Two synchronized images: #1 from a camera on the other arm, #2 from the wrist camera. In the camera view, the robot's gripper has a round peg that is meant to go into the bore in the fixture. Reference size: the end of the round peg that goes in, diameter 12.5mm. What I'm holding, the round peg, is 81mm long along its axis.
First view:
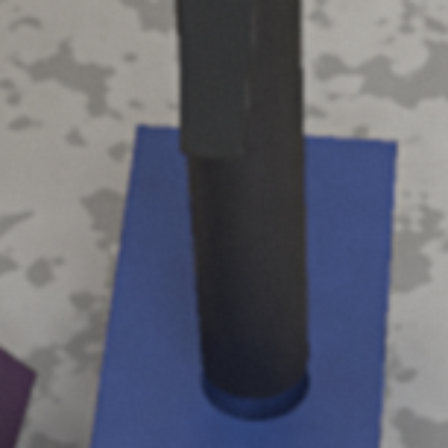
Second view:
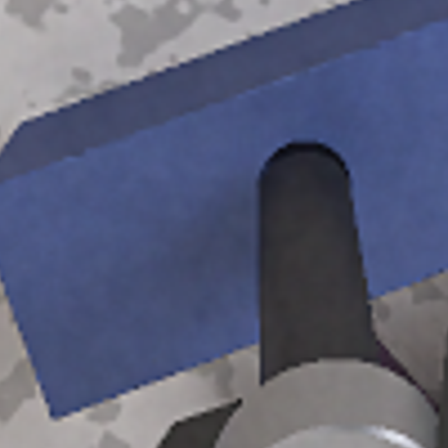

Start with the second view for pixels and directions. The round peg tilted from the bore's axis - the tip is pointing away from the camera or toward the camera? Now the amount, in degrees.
toward, 0.1°
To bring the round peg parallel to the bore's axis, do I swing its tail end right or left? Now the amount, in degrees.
left, 5.3°
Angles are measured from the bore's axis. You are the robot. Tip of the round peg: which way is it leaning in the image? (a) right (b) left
b
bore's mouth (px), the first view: (255, 380)
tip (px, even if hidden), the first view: (255, 363)
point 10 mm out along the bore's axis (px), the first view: (257, 318)
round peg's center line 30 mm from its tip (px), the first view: (246, 183)
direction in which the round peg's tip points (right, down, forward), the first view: [0.04, 0.56, 0.83]
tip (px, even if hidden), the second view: (303, 194)
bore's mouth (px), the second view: (304, 187)
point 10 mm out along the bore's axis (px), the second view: (299, 215)
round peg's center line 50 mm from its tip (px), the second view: (321, 378)
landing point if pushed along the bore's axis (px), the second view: (305, 187)
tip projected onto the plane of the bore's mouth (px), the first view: (254, 380)
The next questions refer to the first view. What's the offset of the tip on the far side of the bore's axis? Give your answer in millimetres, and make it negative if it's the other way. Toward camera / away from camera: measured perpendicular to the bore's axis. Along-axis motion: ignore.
0
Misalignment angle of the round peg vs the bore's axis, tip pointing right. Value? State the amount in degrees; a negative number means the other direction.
2.8
